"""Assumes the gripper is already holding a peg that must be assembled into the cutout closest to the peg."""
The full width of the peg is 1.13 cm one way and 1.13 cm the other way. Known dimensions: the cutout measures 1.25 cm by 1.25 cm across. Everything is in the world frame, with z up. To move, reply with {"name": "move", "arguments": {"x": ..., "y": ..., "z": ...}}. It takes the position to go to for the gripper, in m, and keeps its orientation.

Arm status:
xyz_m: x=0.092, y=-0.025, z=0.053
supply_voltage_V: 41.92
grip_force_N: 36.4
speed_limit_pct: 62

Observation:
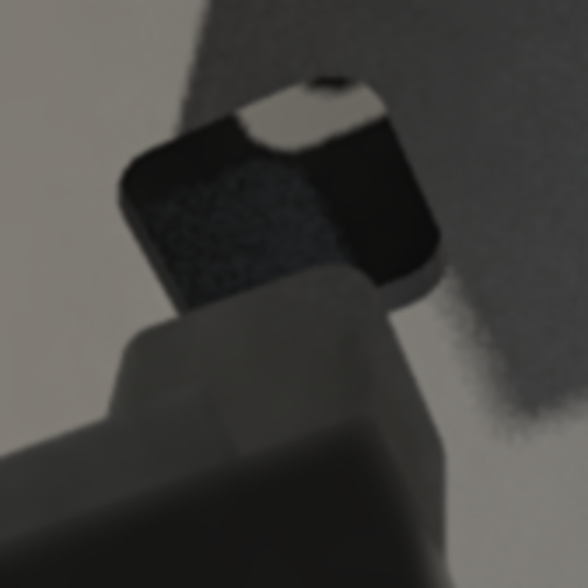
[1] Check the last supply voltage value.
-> 41.92 V
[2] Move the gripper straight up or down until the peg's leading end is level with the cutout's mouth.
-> {"name": "move", "arguments": {"x": 0.092, "y": -0.025, "z": 0.042}}
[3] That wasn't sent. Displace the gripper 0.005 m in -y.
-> {"name": "move", "arguments": {"x": 0.092, "y": -0.030, "z": 0.053}}
